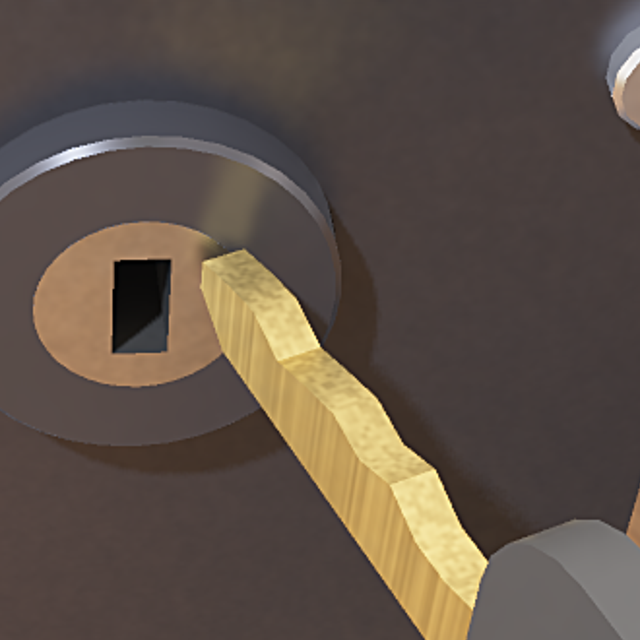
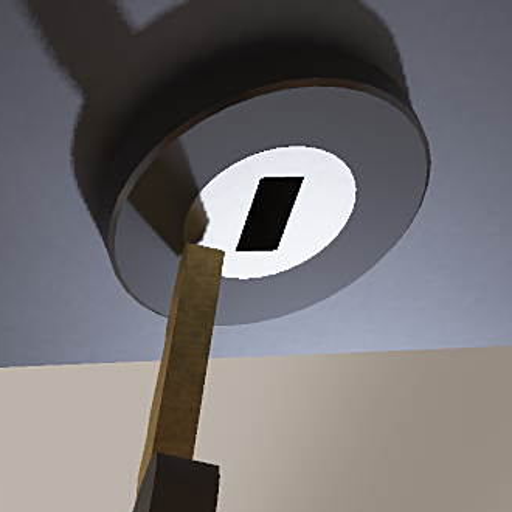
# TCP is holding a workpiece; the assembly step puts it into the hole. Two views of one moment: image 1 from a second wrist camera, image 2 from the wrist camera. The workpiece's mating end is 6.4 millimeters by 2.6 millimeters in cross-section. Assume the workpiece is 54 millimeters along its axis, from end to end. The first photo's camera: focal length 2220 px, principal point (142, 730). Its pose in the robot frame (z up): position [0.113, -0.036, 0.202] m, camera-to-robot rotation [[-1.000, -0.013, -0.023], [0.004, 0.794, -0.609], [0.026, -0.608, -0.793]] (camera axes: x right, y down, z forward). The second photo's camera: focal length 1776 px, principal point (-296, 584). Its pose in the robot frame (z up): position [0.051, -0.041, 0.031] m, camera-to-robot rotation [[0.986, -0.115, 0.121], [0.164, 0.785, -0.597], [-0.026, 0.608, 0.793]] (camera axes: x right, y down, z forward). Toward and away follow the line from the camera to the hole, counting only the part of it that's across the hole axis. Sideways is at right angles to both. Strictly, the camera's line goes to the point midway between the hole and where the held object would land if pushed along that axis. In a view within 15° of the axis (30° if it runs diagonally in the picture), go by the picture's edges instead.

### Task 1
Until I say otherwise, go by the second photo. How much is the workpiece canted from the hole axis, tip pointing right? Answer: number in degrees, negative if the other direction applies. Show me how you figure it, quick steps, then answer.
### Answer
Tip at (200, 255)
20 mm back along its center line: (168, 444)
If it were straight, that would be at (276, 458)
The difference has a component of 93.3 px left
At about 15.57 px/mm, that's 93.3 / 15.57 = 6.0 mm
Its rear end leans asin(6.0 / 20) = 17° that way, so its tip points right
Answer: +17
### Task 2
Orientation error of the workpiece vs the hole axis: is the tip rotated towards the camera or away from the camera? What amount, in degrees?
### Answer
12° away
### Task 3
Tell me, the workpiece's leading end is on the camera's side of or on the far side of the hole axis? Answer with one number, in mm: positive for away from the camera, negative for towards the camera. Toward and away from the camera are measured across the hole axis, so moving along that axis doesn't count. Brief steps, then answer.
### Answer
The second photo: tip at (200, 255), hole at (268, 214)
The first photo: tip at (222, 268), hole at (141, 306)
Let g be the gap along the axis, d the offset away from the second photo's camera, and s the offset to the right in the second photo
s ≈ -5.4 mm
In the second photo it looks 0.7 mm out along the axis: 0.72 g + 0.69 d + 0.02 s = 0.7
In the first photo it looks -1.5 mm out along the axis: 0.67 g - 0.68 d + 0.29 s = -1.5
Solving: g = 0.6 mm, d = 0.5 mm
Answer: +0.5
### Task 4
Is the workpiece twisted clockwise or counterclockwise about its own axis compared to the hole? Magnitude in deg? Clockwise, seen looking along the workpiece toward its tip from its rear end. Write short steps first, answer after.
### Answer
Across its tip, its midline runs from (182, 252) to (218, 259)
Matched to the hole, that would run from (182, 252) to (218, 259)
So it's rolled about 0°
Answer: 0°
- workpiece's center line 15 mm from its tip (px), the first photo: (352, 447)
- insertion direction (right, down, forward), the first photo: [-0.08, -0.79, 0.60]
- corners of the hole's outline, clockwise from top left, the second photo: (260, 176), (305, 175), (277, 250), (234, 252)
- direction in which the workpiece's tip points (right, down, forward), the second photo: [0.28, -0.74, 0.61]
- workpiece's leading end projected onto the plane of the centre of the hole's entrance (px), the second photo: (198, 249)
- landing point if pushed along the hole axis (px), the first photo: (221, 260)
